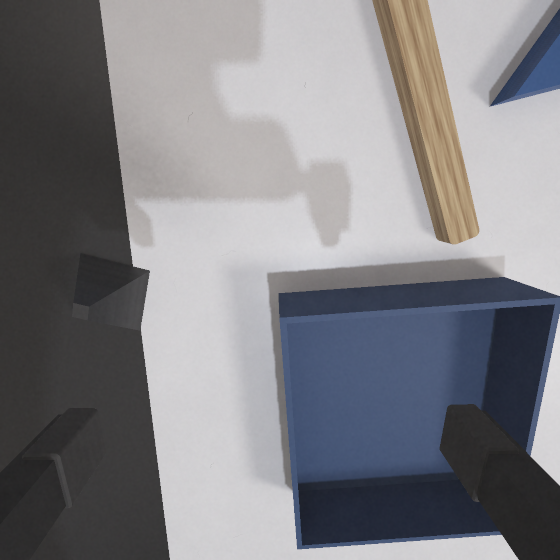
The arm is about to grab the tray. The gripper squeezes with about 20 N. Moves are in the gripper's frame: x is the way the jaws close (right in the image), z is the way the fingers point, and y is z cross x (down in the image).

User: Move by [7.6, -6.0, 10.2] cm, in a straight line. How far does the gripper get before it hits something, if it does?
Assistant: All the way
